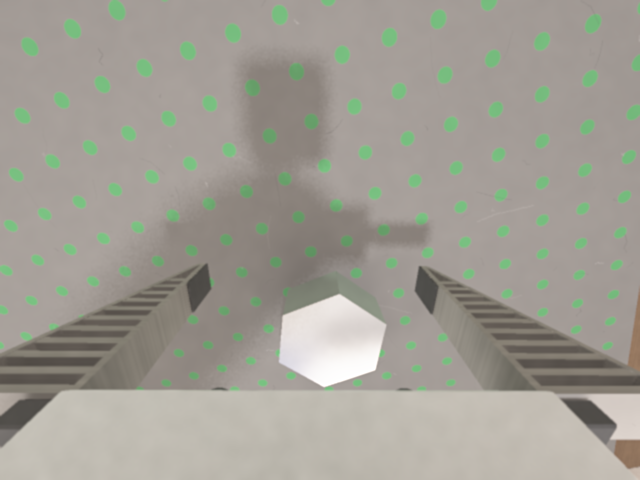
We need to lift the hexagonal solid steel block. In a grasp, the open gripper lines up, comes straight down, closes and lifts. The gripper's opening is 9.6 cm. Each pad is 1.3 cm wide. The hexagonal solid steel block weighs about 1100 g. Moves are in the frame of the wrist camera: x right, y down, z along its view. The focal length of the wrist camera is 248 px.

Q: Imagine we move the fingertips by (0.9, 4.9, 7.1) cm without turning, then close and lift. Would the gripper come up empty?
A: No

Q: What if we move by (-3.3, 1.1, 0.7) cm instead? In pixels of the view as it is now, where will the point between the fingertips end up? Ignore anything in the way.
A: (246, 298)

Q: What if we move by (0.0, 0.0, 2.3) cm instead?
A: (315, 271)

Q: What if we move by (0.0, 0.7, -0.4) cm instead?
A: (313, 294)

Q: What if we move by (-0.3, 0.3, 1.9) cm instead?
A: (309, 278)
